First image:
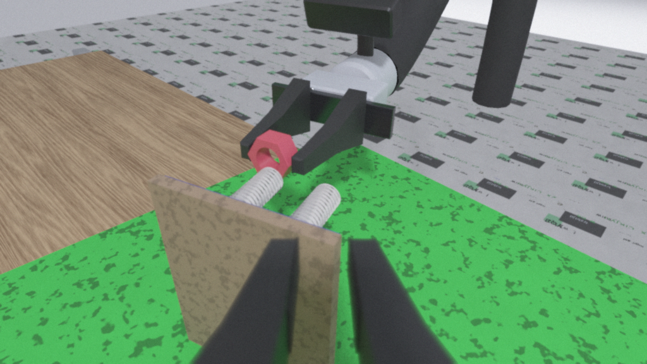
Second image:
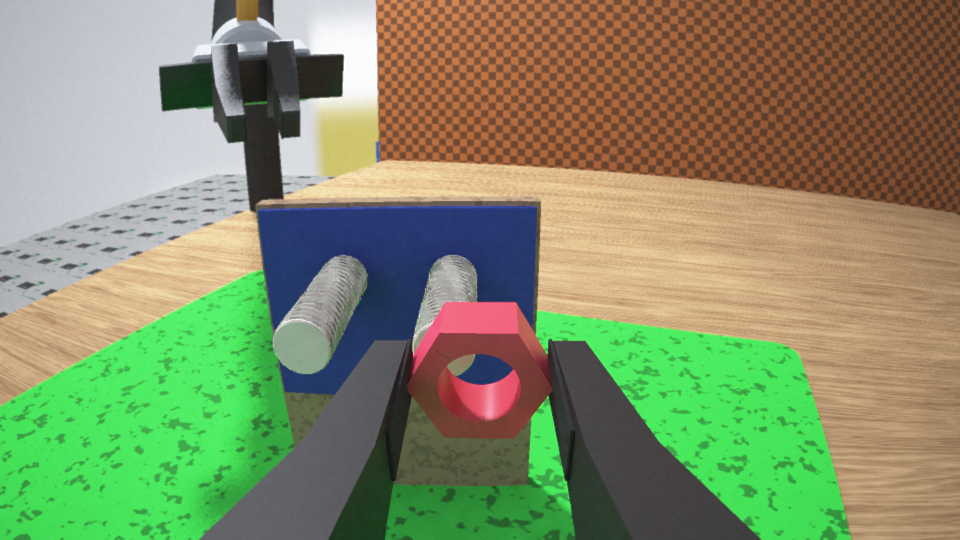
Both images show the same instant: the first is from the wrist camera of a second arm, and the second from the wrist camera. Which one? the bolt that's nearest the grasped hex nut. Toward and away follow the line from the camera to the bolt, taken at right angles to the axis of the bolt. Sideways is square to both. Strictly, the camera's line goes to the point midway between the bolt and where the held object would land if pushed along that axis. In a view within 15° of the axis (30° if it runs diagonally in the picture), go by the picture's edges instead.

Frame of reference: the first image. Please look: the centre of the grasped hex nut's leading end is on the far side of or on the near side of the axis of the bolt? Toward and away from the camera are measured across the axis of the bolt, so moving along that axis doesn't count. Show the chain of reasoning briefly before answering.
The first image: leading end at (267, 160), bolt at (272, 178)
The second image: leading end at (480, 354), bolt at (443, 351)
Let g be the gap along the axis, d the offset away from the first image's camera, and s the offset downward in the first image
s ≈ -9.7 mm
In the first image it looks 5.4 mm out along the axis: 0.72 g - 0.7 d - 0.02 s = 5.4
In the second image it looks -0.4 mm out along the axis: 0.48 g + 0.56 d + 0.67 s = -0.4
Solving: g = 9.7 mm, d = 2.6 mm
So: far side

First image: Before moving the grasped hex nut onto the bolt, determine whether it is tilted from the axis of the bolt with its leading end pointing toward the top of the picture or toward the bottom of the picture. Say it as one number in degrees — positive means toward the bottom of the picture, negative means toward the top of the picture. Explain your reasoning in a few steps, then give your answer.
Leading end at (267, 160)
10 mm back along its center line: (277, 153)
If it were straight, that would be at (276, 153)
The difference has a component of 0.8 px toward the bottom of the picture
At about 1.64 px/mm, that's 0.8 / 1.64 = 0.5 mm
Its rear end leans asin(0.5 / 10) = 3° that way, so its leading end points toward the top of the picture
So: -3
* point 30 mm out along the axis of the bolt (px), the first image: (297, 155)
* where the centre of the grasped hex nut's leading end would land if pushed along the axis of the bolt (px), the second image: (480, 334)
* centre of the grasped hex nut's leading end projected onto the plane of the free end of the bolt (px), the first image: (258, 167)
